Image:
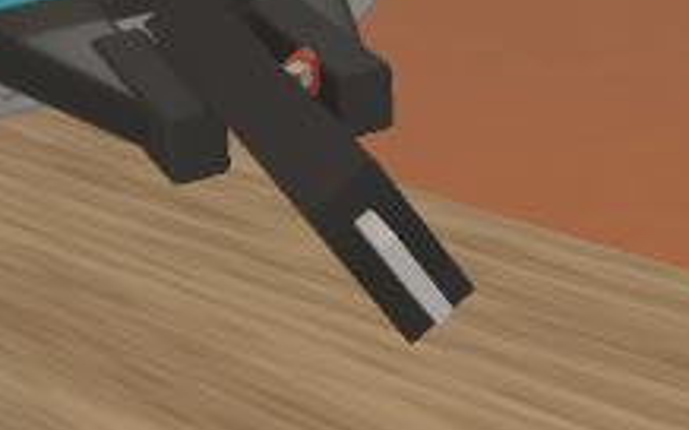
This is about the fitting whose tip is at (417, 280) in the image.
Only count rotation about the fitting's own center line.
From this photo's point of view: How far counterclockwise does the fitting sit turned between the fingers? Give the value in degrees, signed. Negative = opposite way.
30
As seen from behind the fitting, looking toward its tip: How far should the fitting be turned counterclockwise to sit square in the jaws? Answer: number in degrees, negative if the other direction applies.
30
